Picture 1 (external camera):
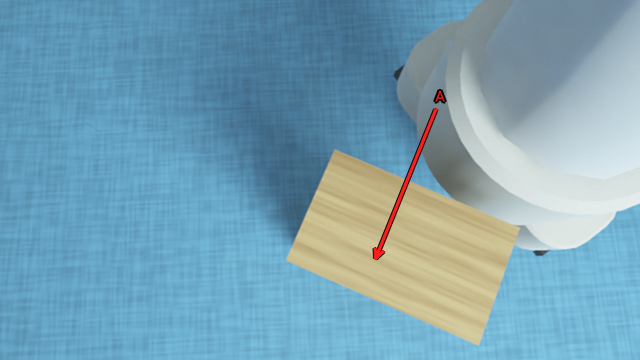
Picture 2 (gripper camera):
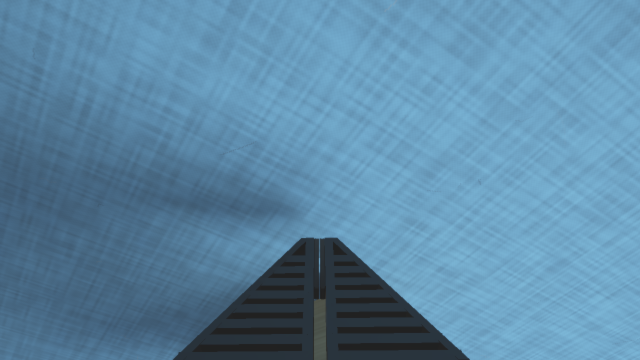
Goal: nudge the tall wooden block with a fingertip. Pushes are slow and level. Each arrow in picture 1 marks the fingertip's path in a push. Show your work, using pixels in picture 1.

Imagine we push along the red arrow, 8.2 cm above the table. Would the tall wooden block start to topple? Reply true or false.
Center of mass: (373, 249)
Path: (435, 109) to (375, 257)
The push is 8.2 cm up, and the edge of the base is 1.6 cm past the center of mass.
Tipping takes table friction over about 0.2, and most tables have more.
Answer: true
